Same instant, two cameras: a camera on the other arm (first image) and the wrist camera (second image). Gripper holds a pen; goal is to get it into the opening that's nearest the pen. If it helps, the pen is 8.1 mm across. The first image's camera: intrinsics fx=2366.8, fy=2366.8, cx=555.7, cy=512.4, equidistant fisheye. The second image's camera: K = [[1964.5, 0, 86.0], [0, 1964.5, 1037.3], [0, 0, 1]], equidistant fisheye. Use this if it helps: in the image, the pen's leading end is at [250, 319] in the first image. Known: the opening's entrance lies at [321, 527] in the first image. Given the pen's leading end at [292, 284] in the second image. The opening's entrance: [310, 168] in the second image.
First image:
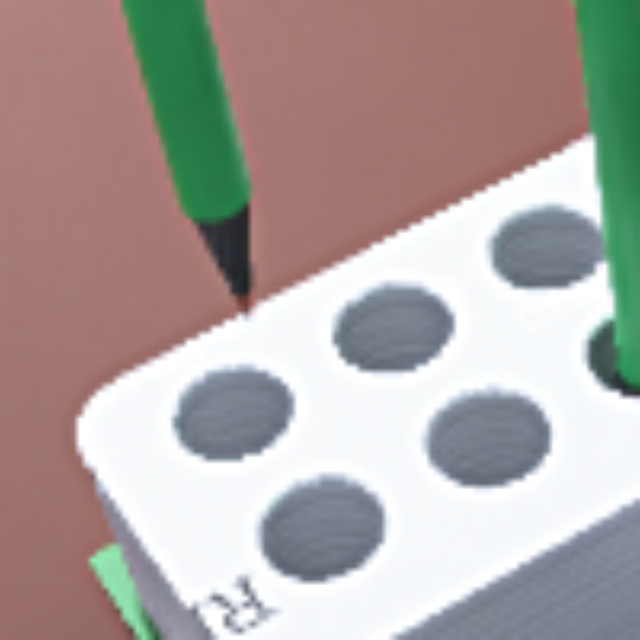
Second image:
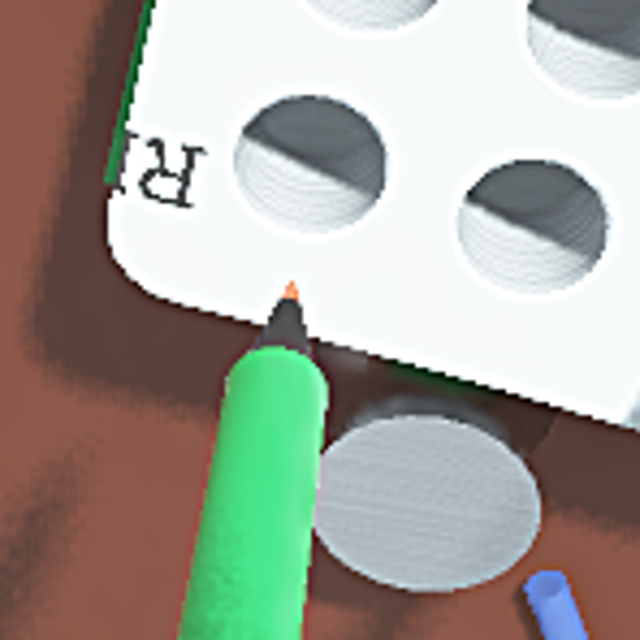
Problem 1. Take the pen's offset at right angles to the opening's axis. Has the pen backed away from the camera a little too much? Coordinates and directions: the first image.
Yes

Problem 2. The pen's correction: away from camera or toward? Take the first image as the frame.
Toward the camera.
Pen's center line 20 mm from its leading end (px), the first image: [214, 189]
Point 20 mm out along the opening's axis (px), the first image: [291, 418]
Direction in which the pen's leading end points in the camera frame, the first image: [0.10, 0.63, 0.77]
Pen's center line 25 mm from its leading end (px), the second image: [270, 427]
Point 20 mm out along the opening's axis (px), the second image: [298, 250]
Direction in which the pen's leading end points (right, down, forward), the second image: [0.15, -0.75, 0.64]
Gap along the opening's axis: 34.2 mm
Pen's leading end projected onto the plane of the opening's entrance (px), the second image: [313, 138]
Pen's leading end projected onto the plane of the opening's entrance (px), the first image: [305, 512]
